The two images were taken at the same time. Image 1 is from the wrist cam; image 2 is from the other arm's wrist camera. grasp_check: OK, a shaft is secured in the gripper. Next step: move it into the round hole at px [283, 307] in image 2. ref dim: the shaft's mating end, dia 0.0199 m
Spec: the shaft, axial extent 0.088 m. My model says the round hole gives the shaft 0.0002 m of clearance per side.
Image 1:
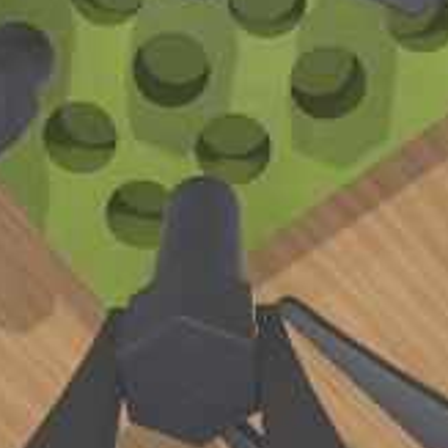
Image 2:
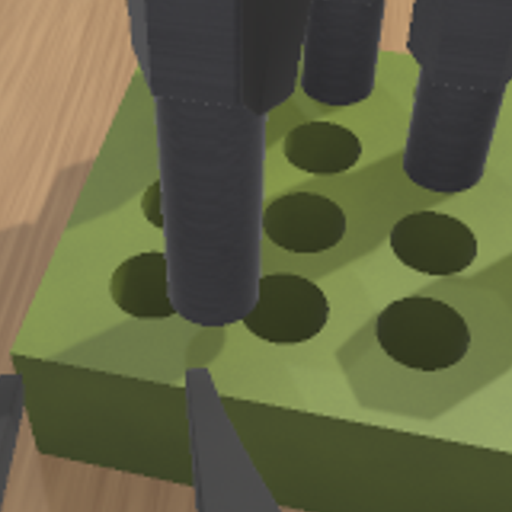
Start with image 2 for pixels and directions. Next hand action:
Shift the shaft 15.7 mm right and 3.5 mm away from the camera. Then guide it straight in.
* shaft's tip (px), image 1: (202, 211)
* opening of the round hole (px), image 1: (233, 149)
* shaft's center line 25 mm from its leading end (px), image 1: (199, 248)
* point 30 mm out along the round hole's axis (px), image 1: (233, 185)
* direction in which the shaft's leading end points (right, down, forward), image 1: [-0.02, -0.33, 0.94]
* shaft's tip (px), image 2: (213, 289)
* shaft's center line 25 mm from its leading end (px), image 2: (212, 211)
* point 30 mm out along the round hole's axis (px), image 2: (290, 217)
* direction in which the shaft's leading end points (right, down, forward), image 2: [0.05, 0.65, 0.75]
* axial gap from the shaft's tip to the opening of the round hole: 10.0 mm
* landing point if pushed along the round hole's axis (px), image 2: (213, 317)
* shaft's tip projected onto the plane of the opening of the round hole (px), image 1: (203, 198)

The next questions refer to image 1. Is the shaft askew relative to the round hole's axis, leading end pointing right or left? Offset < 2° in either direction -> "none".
none
